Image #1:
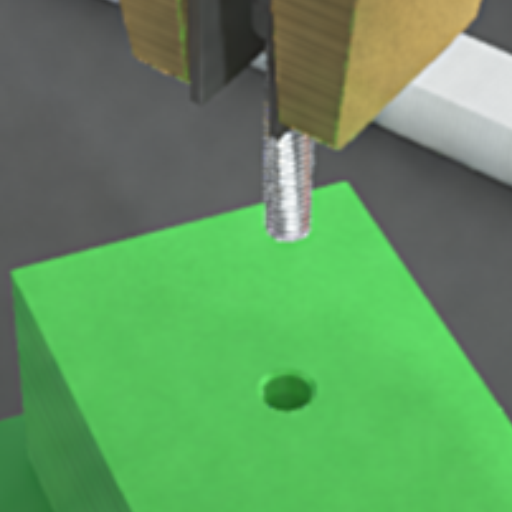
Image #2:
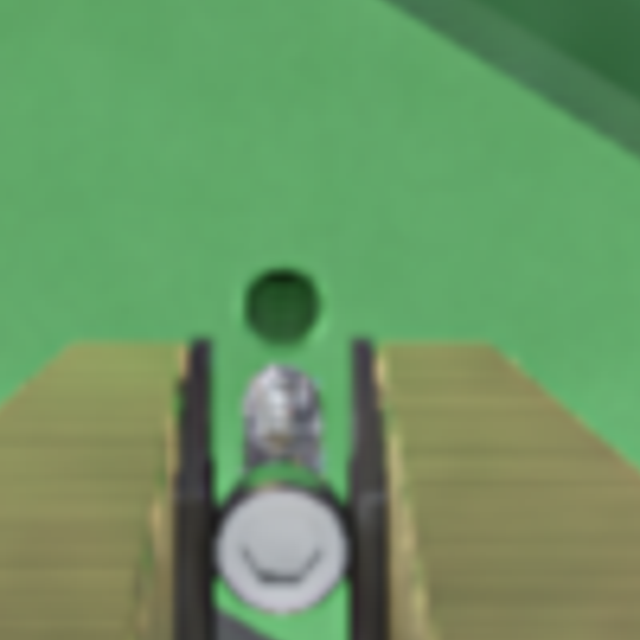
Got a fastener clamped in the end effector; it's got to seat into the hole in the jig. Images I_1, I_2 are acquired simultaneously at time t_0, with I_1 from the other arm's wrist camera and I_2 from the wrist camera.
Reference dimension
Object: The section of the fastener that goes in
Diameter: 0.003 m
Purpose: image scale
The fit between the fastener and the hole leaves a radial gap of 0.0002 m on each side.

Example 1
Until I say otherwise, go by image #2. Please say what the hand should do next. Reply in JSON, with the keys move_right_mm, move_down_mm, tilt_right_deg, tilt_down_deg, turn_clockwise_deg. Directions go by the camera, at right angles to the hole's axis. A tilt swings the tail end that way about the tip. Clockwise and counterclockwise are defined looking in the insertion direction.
{"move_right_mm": 0.0, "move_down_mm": 0.2, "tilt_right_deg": 0, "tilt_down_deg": 0, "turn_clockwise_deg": 0}
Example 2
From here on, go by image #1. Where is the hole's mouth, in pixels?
(287, 389)
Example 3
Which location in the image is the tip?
(287, 227)
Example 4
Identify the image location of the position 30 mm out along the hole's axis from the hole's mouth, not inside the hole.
(293, 29)
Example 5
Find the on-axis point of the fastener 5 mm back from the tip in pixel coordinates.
(288, 166)
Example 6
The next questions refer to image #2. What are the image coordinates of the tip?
(282, 399)
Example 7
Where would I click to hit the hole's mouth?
(282, 308)
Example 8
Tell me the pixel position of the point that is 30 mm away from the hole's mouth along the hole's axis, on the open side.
(283, 531)
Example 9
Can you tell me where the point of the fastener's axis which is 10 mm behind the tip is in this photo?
(282, 477)
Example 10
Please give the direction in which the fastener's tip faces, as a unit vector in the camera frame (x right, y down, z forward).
[0.00, -0.16, 0.99]
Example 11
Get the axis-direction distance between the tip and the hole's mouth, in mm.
14.7
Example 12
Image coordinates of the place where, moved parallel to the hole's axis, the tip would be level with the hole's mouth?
(282, 303)
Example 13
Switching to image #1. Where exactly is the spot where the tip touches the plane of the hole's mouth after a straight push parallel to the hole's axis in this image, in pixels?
(285, 391)
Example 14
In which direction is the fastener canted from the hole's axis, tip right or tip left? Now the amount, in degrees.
0.0°
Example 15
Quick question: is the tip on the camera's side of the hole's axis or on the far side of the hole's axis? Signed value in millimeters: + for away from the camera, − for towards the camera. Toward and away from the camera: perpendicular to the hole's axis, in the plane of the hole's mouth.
-0.2
